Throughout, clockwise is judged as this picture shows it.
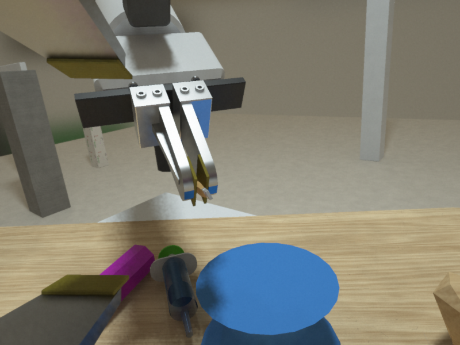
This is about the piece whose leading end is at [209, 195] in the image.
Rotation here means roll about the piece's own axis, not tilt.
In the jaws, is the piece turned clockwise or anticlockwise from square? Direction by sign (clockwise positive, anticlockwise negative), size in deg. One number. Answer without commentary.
-22
